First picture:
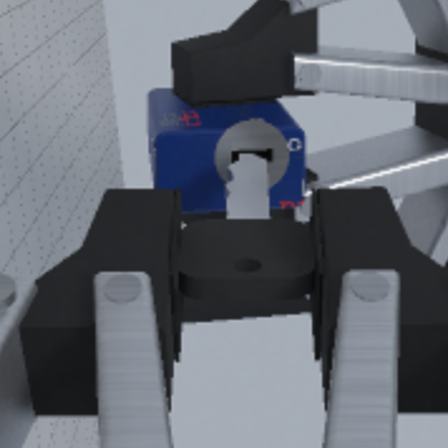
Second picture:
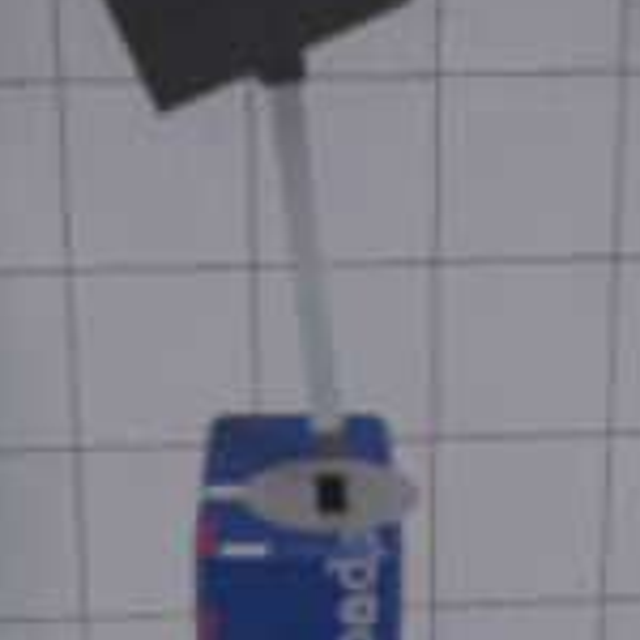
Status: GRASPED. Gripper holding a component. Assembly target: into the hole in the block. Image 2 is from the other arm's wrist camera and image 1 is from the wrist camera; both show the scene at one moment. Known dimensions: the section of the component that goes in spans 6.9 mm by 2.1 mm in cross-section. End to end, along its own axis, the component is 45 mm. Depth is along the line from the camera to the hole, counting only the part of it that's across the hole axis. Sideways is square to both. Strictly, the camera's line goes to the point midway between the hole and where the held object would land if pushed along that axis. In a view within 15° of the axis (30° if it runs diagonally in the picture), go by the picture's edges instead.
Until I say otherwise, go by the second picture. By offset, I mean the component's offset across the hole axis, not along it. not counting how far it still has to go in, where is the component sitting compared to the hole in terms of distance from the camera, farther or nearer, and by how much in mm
farther, 1.4 mm
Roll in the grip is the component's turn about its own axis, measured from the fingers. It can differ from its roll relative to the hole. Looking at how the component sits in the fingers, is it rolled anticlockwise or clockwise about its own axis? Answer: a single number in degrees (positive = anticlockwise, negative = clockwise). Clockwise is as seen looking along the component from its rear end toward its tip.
0
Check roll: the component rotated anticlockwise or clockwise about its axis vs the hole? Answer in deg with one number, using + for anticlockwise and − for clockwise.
0
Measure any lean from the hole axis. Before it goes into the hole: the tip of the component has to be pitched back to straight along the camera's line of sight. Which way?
Away from the lens
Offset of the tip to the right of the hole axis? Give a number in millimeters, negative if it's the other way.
0.0
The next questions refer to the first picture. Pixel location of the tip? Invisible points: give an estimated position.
[245, 159]
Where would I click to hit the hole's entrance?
[252, 156]
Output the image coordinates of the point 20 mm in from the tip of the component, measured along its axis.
[246, 208]
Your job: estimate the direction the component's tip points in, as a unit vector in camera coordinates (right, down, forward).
[0.00, -0.30, 0.95]
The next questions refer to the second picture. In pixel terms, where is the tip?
[332, 457]
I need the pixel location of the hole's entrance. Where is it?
[331, 494]
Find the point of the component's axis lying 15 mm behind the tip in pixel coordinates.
[306, 255]
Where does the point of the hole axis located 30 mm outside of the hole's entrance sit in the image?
[334, 80]
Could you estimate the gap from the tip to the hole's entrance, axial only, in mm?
2.3 mm
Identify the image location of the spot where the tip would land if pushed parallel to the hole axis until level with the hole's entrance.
[331, 486]
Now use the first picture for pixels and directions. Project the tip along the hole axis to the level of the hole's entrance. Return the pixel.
[244, 156]
